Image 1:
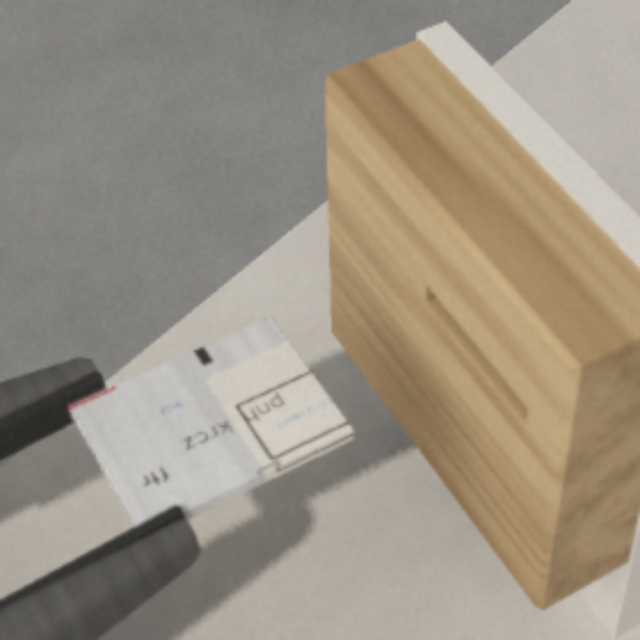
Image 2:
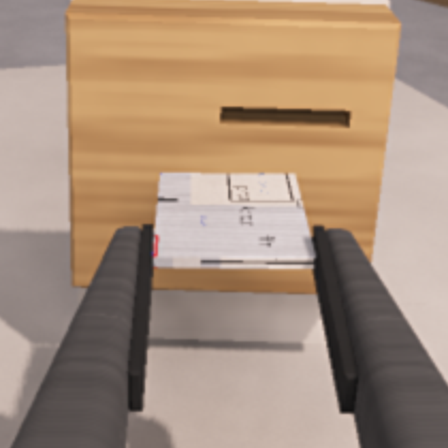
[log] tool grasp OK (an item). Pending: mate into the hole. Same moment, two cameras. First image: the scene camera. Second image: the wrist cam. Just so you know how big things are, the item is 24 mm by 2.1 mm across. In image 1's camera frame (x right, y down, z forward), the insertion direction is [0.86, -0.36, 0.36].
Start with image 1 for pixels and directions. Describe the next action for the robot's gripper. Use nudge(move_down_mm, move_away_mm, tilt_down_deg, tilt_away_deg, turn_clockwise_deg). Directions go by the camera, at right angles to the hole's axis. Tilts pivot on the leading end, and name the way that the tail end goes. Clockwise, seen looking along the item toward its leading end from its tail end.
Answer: nudge(6.9, -10.7, 0, 0, 1)
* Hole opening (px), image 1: x=475, y=353
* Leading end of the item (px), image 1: x=311, y=375
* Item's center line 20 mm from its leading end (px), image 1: x=184, y=434
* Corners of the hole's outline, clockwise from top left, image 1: x=426, y=285, x=528, y=409, x=526, y=425, x=426, y=301
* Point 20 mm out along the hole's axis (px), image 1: x=351, y=412
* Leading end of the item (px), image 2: x=227, y=178
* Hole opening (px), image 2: x=285, y=117
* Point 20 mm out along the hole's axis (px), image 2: x=295, y=154
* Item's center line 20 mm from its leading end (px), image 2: x=231, y=227
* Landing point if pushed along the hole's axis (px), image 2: x=224, y=139
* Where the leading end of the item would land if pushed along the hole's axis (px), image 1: x=429, y=321
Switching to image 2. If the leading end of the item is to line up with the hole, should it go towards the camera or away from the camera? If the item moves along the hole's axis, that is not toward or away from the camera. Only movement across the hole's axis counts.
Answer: Towards
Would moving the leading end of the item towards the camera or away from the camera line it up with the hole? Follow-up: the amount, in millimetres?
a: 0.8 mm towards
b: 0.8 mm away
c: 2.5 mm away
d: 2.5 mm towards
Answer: d
